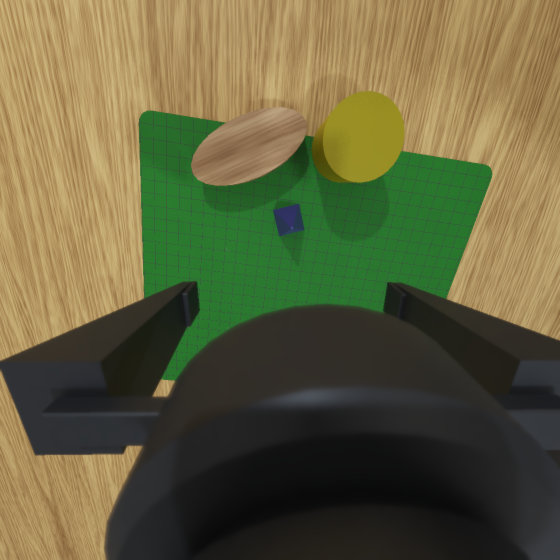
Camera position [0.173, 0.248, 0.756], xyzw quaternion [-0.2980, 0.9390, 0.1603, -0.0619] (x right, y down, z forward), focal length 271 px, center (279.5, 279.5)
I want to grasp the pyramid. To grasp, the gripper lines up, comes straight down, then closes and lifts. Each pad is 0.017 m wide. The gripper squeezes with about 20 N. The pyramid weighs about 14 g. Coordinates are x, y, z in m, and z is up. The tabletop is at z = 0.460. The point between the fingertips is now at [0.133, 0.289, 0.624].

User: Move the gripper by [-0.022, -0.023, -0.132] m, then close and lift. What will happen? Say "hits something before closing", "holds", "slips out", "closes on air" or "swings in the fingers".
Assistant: slips out

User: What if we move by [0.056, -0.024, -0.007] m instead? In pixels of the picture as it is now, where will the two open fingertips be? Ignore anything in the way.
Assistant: [125, 190] and [328, 192]

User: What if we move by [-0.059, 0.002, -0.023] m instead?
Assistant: [286, 332] and [435, 332]

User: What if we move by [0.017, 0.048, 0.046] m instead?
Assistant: [70, 410] and [317, 409]

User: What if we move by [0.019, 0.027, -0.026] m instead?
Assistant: [161, 296] and [318, 297]

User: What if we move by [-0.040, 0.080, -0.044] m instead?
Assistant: [206, 377] and [331, 377]

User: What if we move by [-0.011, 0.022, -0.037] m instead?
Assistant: [210, 307] and [354, 307]

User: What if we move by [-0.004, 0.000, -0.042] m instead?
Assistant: [221, 274] and [365, 275]

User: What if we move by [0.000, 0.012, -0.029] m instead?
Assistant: [201, 292] and [354, 292]
